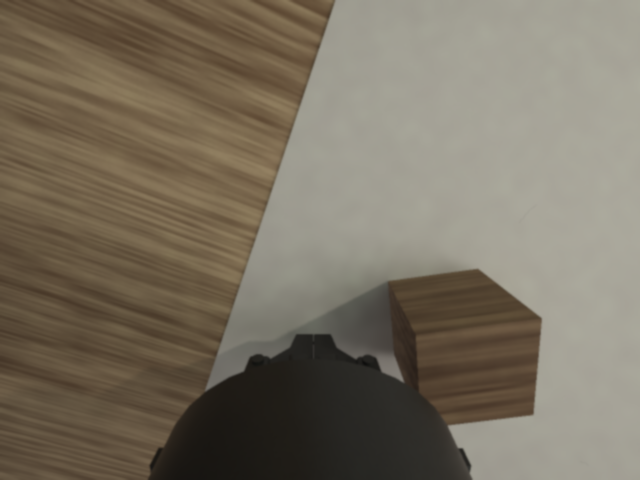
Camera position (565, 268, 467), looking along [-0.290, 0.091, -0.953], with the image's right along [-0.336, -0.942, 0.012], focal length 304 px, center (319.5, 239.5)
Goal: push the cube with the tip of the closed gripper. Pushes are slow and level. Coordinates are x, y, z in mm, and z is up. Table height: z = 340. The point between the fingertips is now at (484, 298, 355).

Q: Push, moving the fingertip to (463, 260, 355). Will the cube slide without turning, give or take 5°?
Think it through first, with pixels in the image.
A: The push goes from (313, 349) to (410, 363).
In the image, it goes mostly right.
The center of mass is at (452, 340). Projected to the push's height, it's at (446, 332).
The push's line passes below the center of mass.
Pushing right, below the center of mass, turns it counterclockwise.
Answer: No

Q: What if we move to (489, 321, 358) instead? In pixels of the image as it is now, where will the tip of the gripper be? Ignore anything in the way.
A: (259, 362)

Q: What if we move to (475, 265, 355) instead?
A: (393, 343)
